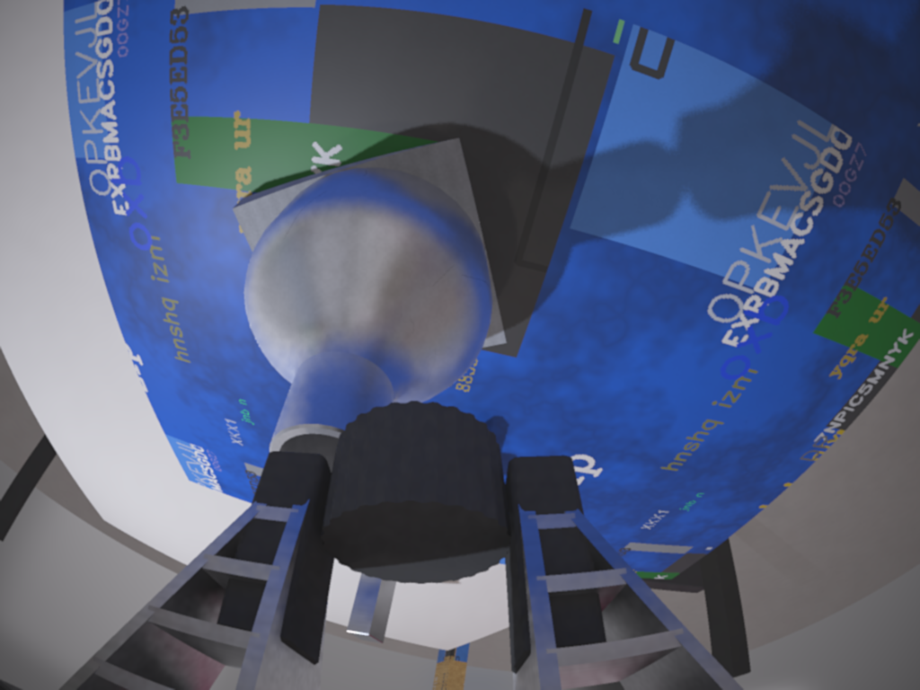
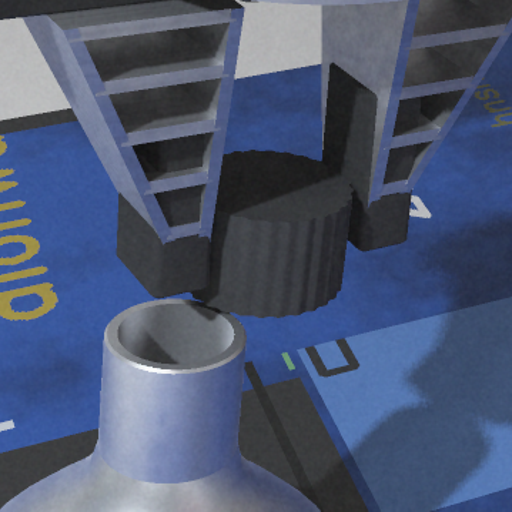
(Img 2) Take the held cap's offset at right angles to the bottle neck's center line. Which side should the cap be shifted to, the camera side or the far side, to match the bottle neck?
The camera side, 14.0 mm.
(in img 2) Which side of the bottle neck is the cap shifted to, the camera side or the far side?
The far side, 14.0 mm.
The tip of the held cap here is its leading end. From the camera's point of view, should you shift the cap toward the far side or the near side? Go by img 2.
The near side
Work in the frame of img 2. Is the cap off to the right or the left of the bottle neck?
It's off to the right.
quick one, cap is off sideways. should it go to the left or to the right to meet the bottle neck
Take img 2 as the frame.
to the left
